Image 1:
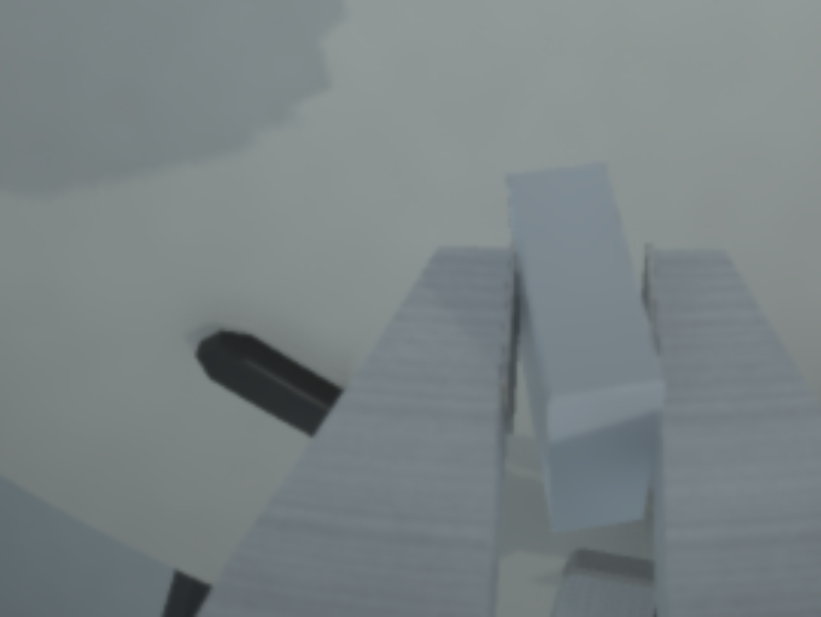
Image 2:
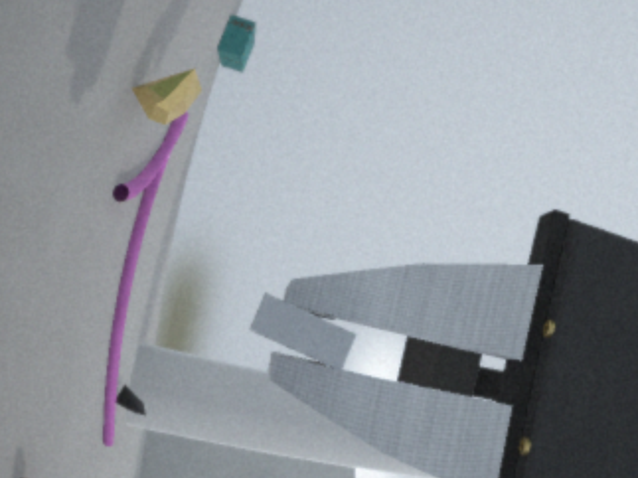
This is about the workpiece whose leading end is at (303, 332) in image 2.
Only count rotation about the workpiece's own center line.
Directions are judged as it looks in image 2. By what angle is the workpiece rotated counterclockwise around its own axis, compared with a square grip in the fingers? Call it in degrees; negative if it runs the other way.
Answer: -11
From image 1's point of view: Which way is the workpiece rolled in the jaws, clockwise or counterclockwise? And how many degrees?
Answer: Counterclockwise, 11 degrees
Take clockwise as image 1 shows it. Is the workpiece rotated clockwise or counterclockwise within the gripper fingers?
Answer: Counterclockwise
